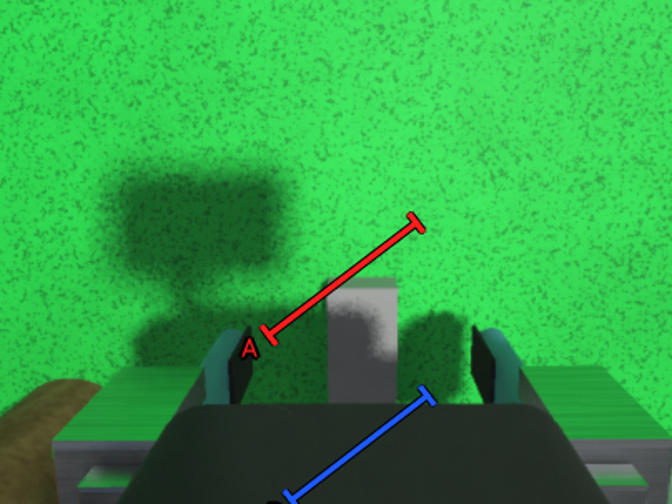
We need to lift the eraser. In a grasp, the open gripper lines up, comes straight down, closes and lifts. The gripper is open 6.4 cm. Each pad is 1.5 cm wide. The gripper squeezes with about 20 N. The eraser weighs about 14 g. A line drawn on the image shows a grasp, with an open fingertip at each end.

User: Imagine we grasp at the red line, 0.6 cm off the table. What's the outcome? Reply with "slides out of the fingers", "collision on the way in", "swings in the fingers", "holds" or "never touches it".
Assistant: slides out of the fingers
